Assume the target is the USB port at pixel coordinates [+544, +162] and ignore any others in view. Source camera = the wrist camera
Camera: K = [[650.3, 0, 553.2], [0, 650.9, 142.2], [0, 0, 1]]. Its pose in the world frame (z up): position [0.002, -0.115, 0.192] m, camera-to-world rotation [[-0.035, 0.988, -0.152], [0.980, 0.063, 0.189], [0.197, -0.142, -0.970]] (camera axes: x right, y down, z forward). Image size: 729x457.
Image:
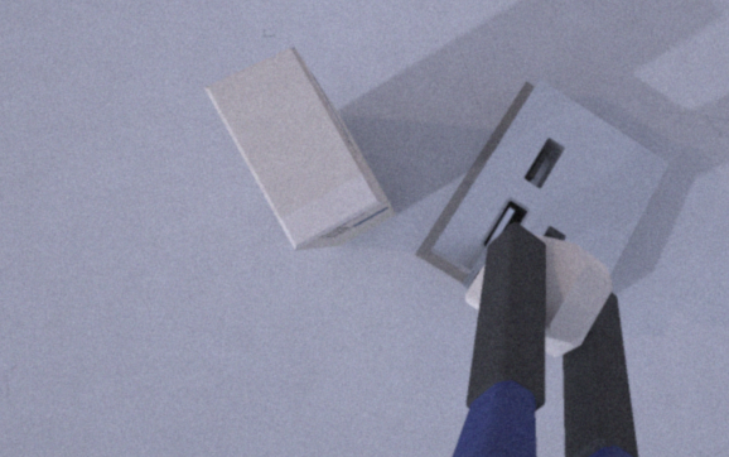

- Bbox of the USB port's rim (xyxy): [523, 136, 565, 189]
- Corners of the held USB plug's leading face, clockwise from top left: (490, 238), (506, 249), (476, 295), (460, 284)
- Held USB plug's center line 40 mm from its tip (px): (563, 298)
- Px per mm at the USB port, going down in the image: 4.0
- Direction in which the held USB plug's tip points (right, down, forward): [-0.43, 0.04, 0.90]
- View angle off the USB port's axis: 17.2 degrees
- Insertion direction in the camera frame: [-0.24, 0.22, 0.95]
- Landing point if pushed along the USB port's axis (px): (479, 267)
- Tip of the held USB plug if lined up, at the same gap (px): (552, 156)
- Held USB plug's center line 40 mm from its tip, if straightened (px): (517, 257)
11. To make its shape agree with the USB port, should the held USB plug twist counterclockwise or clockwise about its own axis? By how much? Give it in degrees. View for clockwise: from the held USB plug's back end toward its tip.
Counterclockwise, 1.6 degrees
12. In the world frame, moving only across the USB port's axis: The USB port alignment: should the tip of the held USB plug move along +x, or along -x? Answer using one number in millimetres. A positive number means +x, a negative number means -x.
-25.9
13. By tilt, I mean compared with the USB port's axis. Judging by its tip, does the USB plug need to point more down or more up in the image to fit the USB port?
down
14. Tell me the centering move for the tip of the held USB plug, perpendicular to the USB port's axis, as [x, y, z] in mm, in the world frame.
[-25.9, 15.1, -2.7]
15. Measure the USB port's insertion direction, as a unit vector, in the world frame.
[0.08, -0.04, -1.00]
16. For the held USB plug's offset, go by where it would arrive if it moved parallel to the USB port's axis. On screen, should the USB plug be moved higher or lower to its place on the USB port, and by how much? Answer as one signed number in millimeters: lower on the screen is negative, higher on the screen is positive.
+25.7 mm
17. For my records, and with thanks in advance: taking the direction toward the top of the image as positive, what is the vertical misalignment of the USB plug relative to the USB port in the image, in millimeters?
-25.7 mm
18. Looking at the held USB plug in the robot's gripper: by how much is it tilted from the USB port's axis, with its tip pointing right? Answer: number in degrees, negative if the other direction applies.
-11.8
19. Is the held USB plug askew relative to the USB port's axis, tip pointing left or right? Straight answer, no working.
Left
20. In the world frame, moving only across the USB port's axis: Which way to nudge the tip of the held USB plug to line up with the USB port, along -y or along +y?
+y
